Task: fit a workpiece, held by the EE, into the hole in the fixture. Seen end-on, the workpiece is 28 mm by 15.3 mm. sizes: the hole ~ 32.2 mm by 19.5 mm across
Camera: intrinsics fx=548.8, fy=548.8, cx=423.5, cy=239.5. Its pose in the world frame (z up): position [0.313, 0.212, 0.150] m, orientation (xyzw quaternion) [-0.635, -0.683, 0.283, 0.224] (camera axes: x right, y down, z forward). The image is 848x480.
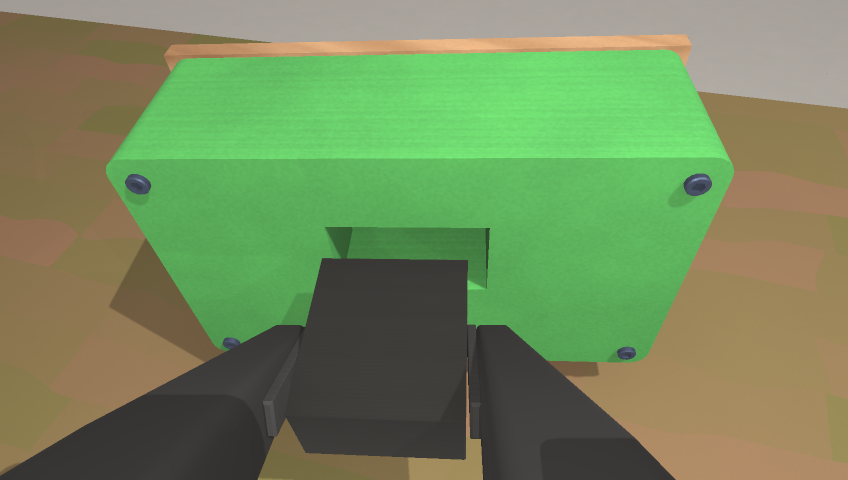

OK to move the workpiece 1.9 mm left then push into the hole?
No. That move goes the wrong way. Move the workpiece 1.9 mm right. Then guide it straight in.
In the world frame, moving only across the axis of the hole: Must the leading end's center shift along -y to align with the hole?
No
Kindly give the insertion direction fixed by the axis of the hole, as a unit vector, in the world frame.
[-1.00, -0.03, 0.00]
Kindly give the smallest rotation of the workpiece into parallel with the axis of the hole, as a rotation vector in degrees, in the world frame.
[0, 0, 0]
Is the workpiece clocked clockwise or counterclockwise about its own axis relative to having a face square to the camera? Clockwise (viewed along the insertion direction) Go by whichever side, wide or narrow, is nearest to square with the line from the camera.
Counterclockwise
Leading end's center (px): (397, 282)
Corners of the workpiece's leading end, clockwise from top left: (322, 257), (467, 259), (467, 306), (335, 303)
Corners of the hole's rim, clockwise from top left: (324, 226), (489, 228), (486, 289), (340, 287)
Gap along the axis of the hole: 5.6 mm
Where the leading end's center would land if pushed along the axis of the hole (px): (400, 261)
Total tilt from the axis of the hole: 0 degrees
